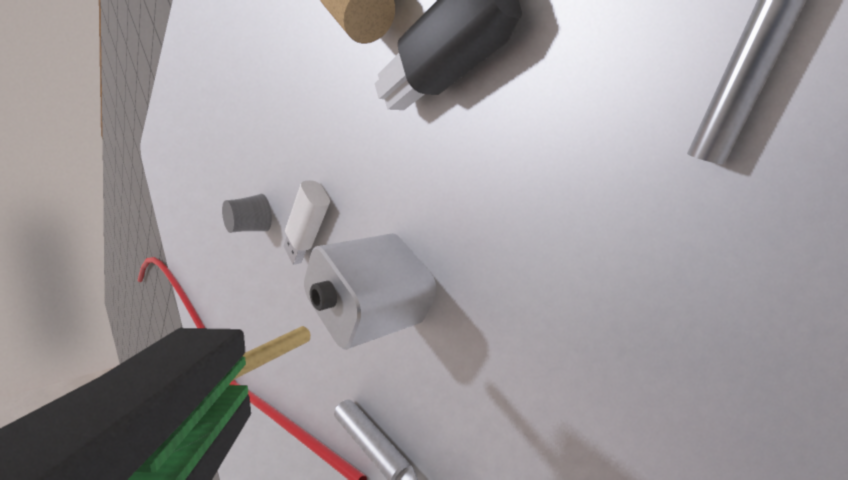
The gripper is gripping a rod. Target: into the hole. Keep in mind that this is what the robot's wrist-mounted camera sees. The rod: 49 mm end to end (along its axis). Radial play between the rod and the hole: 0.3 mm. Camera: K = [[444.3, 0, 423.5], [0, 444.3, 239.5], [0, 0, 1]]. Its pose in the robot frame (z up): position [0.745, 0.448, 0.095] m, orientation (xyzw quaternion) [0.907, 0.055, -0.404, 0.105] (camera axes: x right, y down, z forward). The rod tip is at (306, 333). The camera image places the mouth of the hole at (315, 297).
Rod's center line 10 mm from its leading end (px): (277, 347)
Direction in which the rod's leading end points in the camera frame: [0.58, -0.22, 0.79]
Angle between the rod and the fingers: 33.7°
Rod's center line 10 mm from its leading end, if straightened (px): (272, 343)
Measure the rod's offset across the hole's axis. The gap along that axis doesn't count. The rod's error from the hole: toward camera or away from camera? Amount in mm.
Toward camera, 3 mm.
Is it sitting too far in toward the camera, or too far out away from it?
Too far in toward the camera
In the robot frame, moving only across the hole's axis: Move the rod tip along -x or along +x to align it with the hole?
-x
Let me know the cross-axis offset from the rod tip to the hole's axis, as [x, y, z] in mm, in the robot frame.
[-6.9, 6.9, 0.0]
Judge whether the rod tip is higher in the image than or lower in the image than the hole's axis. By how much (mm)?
9 mm lower
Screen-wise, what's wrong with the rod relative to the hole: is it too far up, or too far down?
It's too far down on the screen.
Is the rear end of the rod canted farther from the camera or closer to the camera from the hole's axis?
Closer
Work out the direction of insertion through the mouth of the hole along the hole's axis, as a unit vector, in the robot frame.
[0.00, 0.00, -1.00]
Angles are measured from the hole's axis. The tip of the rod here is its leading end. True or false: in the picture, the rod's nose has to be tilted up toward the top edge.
False
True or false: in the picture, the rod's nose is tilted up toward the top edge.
True
